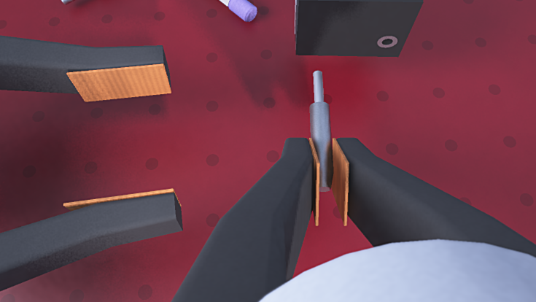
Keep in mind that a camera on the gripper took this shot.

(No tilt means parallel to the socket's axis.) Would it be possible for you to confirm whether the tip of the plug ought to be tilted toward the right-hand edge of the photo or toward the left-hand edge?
It ought to be tilted toward the right-hand edge.
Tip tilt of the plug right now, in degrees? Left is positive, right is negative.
+2.3°
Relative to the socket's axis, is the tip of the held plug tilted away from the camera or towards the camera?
away
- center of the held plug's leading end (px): [317, 72]
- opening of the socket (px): [387, 41]
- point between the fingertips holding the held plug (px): [321, 163]
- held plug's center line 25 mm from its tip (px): [320, 121]
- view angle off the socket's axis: 55.6 degrees
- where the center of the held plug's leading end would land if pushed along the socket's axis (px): [317, 47]
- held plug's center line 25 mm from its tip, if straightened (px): [318, 124]
